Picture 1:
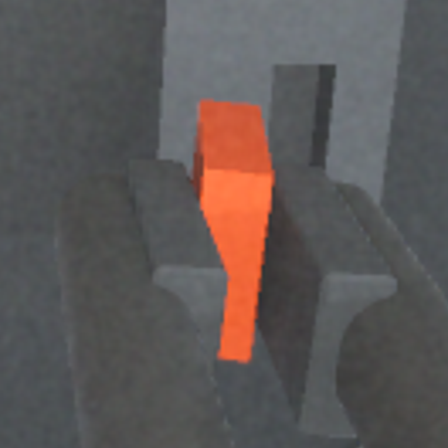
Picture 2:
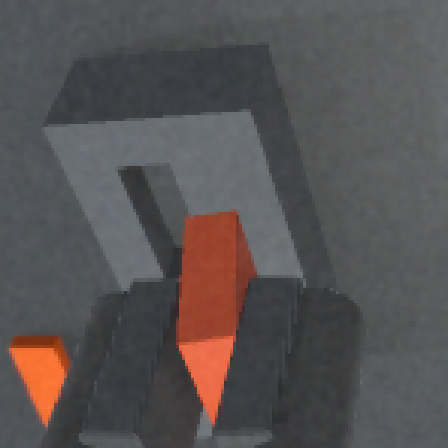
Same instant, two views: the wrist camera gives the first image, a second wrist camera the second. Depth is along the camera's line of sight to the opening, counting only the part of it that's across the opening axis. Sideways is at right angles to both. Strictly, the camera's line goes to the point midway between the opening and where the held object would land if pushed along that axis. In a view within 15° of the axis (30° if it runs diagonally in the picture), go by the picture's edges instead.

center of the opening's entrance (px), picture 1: [297, 145]
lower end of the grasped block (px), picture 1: [220, 185]
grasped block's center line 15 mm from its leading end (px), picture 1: [224, 238]
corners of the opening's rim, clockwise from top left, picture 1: [274, 64], [336, 65], [319, 221], [260, 220]
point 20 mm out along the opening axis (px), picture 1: [336, 219]
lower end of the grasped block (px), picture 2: [230, 266]
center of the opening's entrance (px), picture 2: [167, 224]
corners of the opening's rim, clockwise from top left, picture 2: [116, 168], [169, 163], [213, 276], [165, 279]
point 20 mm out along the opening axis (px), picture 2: [136, 322]
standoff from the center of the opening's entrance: 1.08 cm
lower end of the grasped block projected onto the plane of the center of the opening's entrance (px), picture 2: [242, 216]
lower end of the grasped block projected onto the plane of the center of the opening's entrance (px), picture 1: [206, 147]

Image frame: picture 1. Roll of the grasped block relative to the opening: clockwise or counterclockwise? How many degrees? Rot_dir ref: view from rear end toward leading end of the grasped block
2° clockwise

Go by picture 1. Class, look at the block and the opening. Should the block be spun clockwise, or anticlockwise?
anticlockwise

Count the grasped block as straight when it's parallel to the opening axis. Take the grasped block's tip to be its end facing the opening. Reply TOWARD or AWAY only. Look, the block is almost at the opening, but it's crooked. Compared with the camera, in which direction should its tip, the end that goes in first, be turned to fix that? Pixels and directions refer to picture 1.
TOWARD

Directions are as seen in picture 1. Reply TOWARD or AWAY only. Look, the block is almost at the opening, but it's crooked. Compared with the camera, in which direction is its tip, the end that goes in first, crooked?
AWAY

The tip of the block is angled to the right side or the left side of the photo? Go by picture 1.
It is angled to the right side.

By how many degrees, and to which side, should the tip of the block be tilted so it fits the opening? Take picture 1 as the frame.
5° to the left

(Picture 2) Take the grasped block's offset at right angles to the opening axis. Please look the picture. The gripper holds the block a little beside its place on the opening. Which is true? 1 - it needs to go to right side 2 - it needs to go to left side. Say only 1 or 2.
2
